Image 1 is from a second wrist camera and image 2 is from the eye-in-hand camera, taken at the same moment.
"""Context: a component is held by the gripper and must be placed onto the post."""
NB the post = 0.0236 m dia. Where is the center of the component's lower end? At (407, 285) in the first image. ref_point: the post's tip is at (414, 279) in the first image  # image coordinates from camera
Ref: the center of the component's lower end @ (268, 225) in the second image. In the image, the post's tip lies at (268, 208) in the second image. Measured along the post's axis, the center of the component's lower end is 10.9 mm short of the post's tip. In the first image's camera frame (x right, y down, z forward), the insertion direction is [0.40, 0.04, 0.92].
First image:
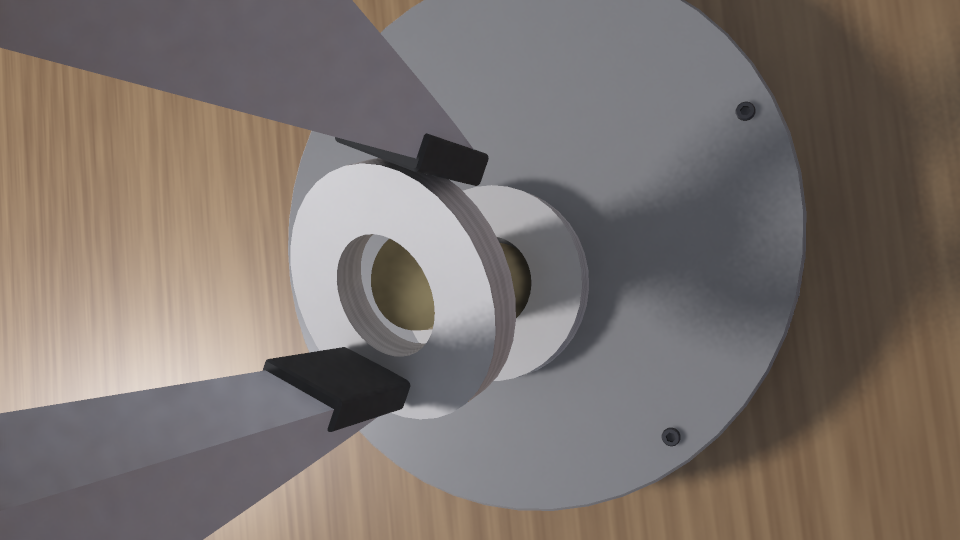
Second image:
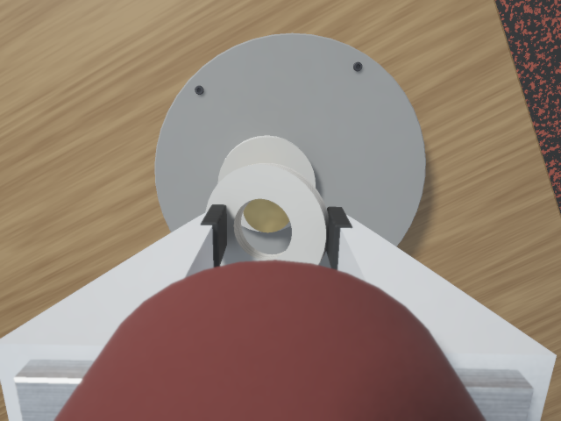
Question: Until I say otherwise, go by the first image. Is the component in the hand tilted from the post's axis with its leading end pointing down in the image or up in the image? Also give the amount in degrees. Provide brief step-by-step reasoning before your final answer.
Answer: Leading end at (407, 285)
10 mm back along its center line: (375, 300)
If it were straight, that would be at (382, 284)
The difference has a component of 16.4 px down in the image
At about 4.92 px/mm, that's 16.4 / 4.92 = 3.3 mm
Its tail end leans asin(3.3 / 10) = 19° that way, so its leading end points up in the image
Final answer: 19° up
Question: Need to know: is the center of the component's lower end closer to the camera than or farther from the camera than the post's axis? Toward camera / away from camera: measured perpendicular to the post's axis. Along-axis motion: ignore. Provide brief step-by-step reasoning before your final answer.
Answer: The first image: leading end at (407, 285), post at (414, 279)
The second image: leading end at (268, 225), post at (268, 208)
Let g be the gap along the axis, d the offset away from the first image's camera, and s the offset downward in the first image
s ≈ 1.4 mm
In the first image it looks 1.6 mm out along the axis: 0.48 g + 0.88 d - 0.01 s = 1.6
In the second image it looks 7.4 mm out along the axis: 0.3 g - 0.92 d + 0.26 s = 7.4
Solving: g = 10.9 mm, d = -4.1 mm
Final answer: closer
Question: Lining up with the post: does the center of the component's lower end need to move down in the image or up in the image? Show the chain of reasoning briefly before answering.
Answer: Leading end at (407, 285), post at (414, 279)
Gap along the axis ≈ 10.9 mm
Pushed straight on, it lands at (430, 286)
Its miss has a component of 6.1 px down in the image
Scale that way ≈ 4.36 px/mm
Offset = 6.1 / 4.36 = 1.4 mm
Final answer: up
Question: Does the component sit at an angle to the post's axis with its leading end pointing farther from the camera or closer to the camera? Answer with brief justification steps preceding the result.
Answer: Leading end at (407, 285)
10 mm back along its center line: (375, 300)
If it were straight, that would be at (382, 284)
The difference has a component of 8.6 px farther from the camera
At about 4.24 px/mm, that's 8.6 / 4.24 = 2.0 mm
Its tail end leans asin(2.0 / 10) = 12° that way, so its leading end points closer to the camera
Final answer: closer
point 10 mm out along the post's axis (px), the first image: (392, 278)
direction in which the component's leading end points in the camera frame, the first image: [0.57, -0.29, 0.77]
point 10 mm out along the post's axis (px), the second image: (268, 215)
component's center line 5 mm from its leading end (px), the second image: (264, 228)
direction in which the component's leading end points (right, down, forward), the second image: [0.35, -0.19, 0.92]
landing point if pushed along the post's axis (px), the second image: (268, 217)
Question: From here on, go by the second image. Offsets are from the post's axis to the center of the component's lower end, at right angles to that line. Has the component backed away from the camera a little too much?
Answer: Yes
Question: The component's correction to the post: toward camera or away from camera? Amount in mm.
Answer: Toward camera, 4.3 mm.
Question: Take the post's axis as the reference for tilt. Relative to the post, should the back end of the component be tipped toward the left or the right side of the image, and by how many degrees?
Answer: Toward the right side, 22 degrees
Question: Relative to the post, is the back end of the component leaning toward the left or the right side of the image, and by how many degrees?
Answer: Toward the left side, 22 degrees
